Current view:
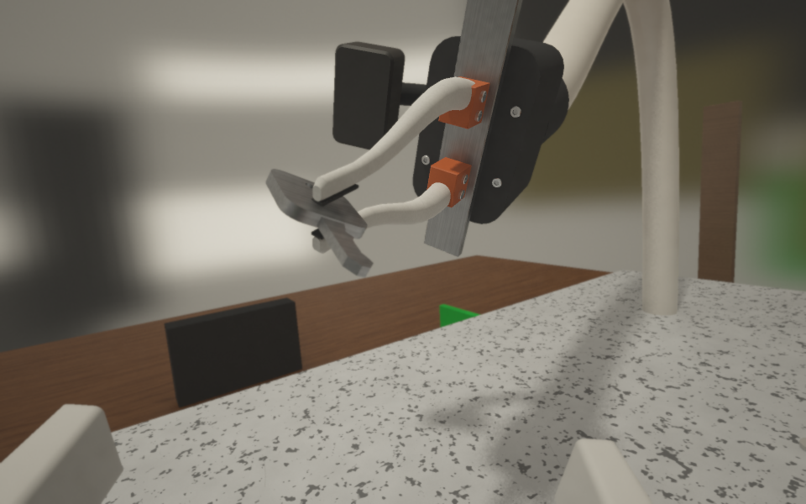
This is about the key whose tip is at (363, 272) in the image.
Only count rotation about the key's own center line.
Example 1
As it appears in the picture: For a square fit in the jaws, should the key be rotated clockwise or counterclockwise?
Counterclockwise
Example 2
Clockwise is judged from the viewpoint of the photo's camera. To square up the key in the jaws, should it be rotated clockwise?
No
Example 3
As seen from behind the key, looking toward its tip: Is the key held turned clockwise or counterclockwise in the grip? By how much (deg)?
Counterclockwise, 26°
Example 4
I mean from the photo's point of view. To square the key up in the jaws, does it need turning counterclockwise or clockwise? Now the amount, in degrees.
Counterclockwise, 26°
